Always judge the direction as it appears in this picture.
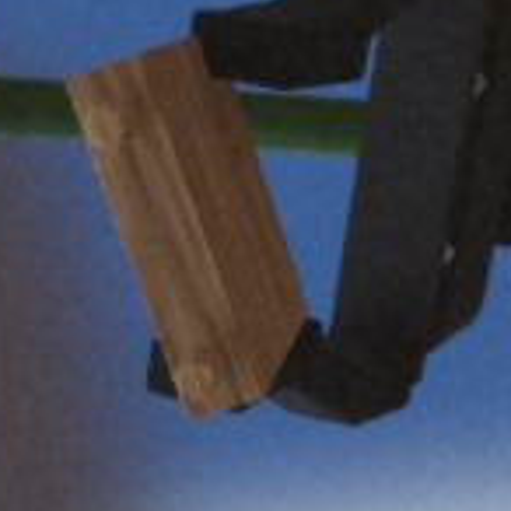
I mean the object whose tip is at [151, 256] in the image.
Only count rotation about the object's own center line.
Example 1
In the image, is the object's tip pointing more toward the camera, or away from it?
toward
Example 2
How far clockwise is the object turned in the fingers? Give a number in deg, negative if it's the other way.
-28
